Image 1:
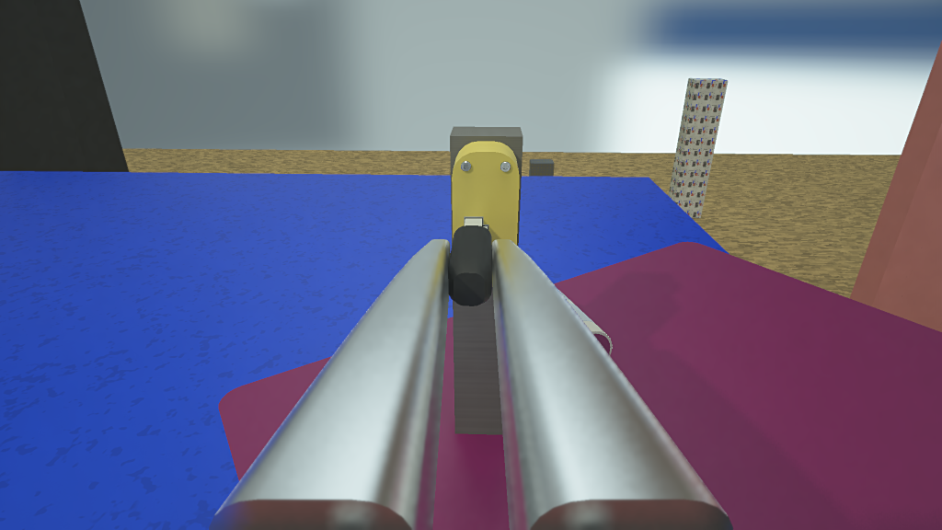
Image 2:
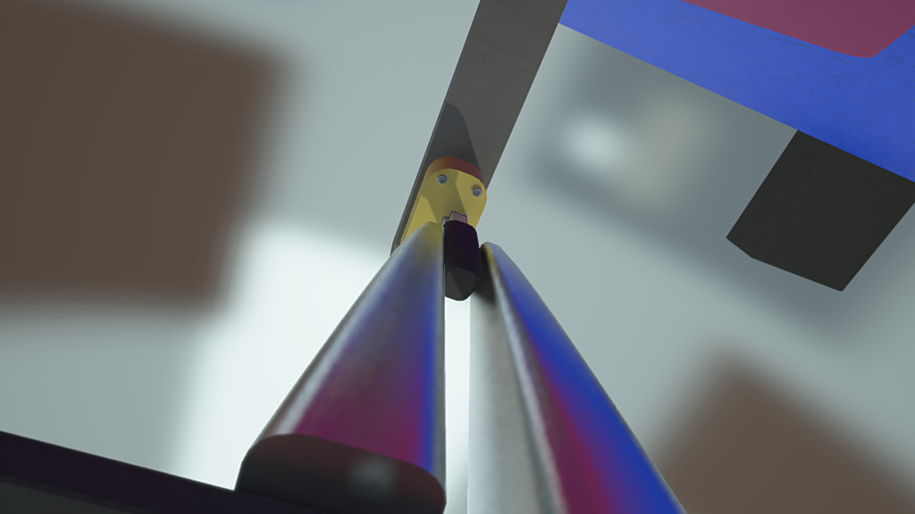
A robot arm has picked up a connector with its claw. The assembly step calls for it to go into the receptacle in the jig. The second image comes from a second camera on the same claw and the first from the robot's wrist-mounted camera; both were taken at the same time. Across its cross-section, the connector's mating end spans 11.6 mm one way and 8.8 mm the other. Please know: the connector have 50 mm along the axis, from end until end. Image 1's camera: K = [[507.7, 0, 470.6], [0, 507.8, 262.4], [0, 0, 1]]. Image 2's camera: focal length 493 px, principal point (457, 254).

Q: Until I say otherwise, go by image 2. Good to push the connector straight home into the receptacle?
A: Yes. It's lined up and straight, so push it straight in.
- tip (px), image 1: (473, 231)
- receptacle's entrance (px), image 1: (473, 231)
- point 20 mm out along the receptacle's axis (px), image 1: (472, 251)
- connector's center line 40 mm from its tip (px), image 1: (470, 276)
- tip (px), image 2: (454, 226)
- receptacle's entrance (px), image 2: (454, 226)
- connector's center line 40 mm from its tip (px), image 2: (457, 270)
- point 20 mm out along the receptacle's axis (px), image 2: (456, 246)
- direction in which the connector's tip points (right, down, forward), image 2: [-0.03, -0.43, 0.90]
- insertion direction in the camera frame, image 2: [-0.03, -0.43, 0.90]
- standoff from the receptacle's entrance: 0.2 mm
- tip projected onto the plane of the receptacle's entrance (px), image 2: (454, 226)
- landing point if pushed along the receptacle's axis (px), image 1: (473, 231)
